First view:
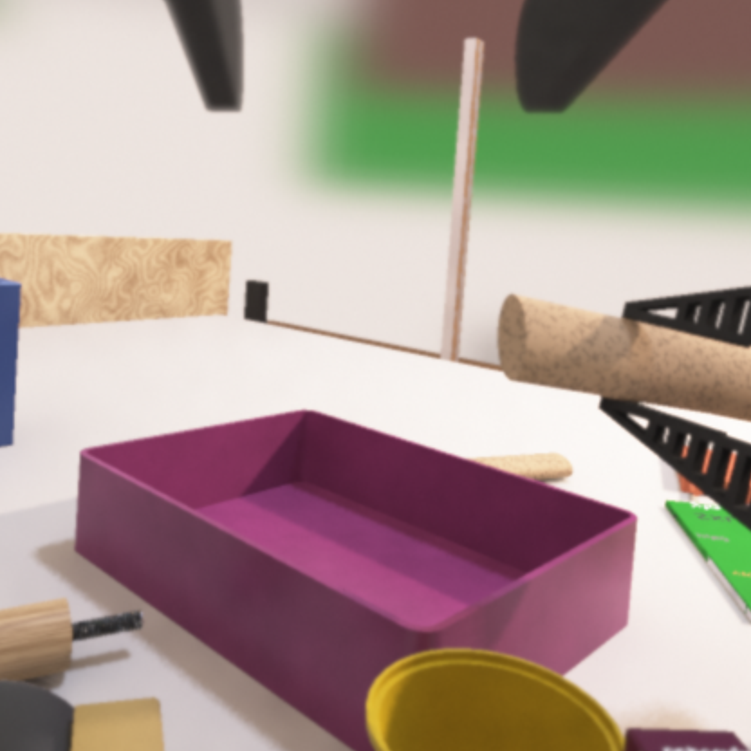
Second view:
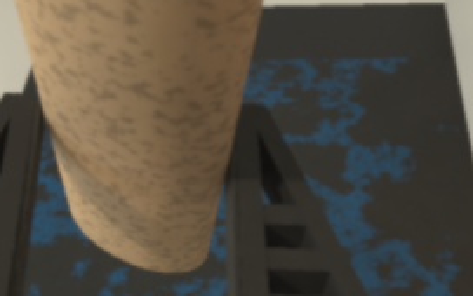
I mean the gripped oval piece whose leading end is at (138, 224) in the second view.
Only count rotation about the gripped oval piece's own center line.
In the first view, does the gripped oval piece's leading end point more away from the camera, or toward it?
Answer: toward
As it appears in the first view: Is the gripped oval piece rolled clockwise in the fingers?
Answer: no
